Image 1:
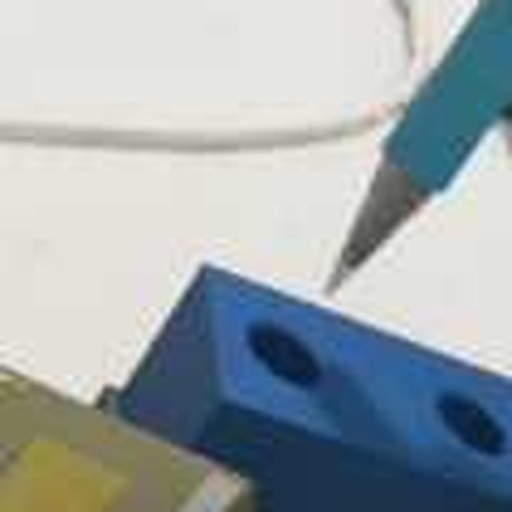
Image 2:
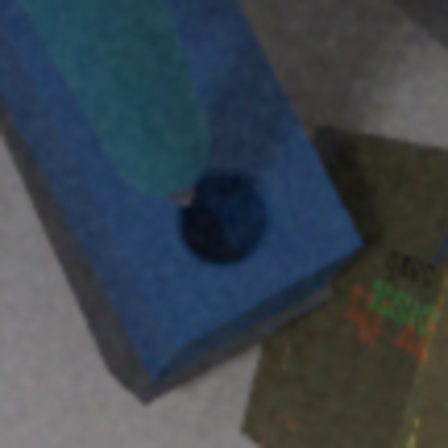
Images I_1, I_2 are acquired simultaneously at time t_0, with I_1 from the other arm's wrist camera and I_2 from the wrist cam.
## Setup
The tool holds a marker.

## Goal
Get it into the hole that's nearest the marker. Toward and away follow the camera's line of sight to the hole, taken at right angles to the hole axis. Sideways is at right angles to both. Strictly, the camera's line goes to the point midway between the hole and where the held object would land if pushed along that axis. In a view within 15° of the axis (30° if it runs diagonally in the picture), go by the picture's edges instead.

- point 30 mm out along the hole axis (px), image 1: (379, 215)
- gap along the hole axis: 9.3 mm
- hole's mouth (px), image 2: (224, 218)
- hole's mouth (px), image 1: (286, 352)
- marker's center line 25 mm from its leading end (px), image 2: (162, 146)
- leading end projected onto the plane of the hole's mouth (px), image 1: (299, 334)
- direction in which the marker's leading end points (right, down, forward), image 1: [-0.55, 0.83, 0.11]
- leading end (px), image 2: (186, 200)
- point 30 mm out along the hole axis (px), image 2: (257, 156)
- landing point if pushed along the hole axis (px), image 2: (179, 217)

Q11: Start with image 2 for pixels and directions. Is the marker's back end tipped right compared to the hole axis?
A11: no

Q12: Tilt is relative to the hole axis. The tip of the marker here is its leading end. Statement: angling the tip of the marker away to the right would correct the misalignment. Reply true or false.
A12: false
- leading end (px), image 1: (327, 293)
